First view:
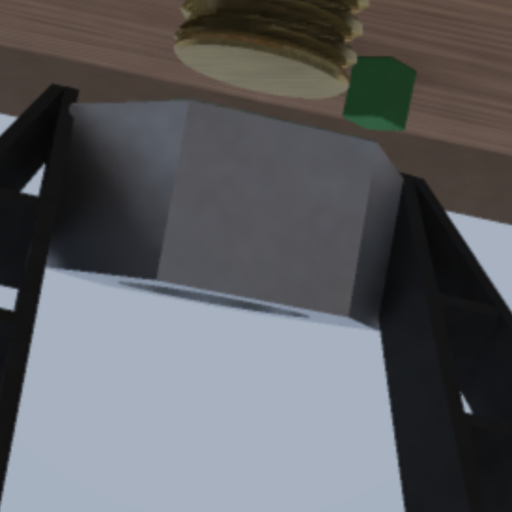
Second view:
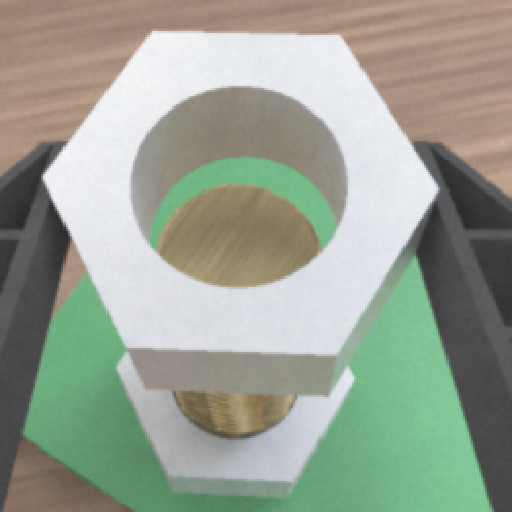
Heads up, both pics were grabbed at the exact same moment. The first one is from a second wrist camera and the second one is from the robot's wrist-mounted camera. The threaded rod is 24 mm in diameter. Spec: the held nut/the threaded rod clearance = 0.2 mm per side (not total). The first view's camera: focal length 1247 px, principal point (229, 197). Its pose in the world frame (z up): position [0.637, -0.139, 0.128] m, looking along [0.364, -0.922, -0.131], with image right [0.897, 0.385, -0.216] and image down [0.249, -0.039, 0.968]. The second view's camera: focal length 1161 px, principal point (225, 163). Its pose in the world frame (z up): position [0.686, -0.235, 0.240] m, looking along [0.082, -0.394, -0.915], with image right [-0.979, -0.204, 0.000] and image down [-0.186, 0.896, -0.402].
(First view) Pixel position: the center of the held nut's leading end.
(242, 140)

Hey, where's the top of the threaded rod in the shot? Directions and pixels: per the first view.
(260, 72)

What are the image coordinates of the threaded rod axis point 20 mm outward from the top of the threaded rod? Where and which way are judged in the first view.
(226, 224)

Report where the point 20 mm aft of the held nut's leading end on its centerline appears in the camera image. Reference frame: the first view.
(214, 296)

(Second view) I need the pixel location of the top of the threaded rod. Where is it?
(239, 261)

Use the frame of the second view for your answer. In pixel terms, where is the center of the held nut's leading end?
(243, 244)

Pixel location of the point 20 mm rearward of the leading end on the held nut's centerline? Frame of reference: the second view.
(238, 184)

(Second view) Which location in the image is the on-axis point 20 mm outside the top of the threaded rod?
(240, 207)

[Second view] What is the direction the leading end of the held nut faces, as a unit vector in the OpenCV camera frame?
[0.04, 0.40, 0.92]

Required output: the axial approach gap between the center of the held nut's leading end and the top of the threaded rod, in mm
9 mm

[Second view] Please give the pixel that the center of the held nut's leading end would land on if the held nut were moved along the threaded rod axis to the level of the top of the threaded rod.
(242, 267)

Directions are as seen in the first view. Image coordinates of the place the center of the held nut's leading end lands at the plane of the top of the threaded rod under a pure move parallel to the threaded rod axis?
(257, 70)

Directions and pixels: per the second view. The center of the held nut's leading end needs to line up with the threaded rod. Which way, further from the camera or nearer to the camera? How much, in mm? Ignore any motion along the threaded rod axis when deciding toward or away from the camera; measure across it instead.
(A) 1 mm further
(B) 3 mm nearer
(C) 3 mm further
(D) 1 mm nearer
A

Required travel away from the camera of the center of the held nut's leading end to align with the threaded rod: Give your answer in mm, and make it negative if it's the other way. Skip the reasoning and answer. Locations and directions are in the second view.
1

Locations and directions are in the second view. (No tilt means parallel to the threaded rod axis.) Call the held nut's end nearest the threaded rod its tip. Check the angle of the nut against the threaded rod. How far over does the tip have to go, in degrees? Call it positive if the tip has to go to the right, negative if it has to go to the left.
-2.4°

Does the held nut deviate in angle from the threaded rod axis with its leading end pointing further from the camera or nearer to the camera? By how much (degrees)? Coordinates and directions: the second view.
Further, 0.3°

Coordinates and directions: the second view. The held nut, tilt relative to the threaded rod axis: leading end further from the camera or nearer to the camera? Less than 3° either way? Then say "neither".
neither

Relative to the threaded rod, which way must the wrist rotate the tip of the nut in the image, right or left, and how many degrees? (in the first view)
Right, 2.4 degrees

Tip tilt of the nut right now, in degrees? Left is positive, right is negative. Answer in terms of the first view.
+2.4°

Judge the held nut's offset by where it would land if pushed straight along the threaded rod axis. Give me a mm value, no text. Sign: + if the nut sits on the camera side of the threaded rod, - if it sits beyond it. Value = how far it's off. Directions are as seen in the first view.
1

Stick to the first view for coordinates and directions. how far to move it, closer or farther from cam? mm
farther, 1 mm
